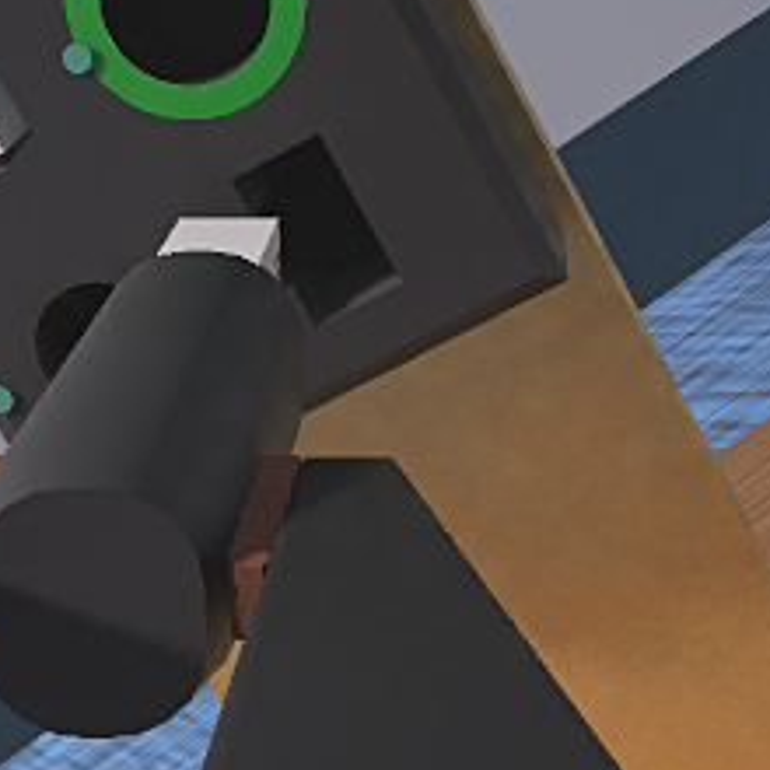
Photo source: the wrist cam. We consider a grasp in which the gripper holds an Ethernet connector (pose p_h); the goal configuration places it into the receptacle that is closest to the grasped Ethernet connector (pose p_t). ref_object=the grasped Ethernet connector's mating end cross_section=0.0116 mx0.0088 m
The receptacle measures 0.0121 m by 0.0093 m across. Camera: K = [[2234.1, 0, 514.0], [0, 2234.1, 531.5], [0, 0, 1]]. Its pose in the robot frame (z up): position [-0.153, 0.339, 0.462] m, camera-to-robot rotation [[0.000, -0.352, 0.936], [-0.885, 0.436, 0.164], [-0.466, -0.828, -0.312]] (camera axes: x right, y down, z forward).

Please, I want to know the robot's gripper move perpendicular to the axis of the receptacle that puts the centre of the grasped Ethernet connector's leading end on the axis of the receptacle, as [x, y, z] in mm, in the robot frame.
[0.0, -5.9, 0.3]
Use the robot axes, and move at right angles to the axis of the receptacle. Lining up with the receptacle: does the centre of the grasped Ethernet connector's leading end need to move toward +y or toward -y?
-y
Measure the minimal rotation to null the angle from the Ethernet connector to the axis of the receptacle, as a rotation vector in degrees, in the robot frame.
[0, 0, 0]
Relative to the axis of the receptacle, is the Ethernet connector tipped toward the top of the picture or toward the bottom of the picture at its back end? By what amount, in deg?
0°
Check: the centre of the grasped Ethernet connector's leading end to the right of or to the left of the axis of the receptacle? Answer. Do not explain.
Left
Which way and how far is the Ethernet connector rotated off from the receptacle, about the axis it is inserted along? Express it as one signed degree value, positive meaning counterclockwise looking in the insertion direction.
-28°
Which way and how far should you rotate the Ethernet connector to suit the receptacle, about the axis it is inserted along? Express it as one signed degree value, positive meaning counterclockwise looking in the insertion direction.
+28°
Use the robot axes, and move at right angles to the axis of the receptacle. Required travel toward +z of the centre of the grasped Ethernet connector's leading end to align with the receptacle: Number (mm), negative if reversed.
0
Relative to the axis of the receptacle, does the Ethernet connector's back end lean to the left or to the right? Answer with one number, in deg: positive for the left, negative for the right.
0
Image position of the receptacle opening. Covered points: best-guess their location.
(317, 231)
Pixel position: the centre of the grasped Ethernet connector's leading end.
(233, 300)
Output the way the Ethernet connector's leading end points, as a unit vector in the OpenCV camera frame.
[0.00, -0.35, 0.94]
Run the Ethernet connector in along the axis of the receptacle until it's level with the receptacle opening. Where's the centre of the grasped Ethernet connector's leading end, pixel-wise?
(246, 273)
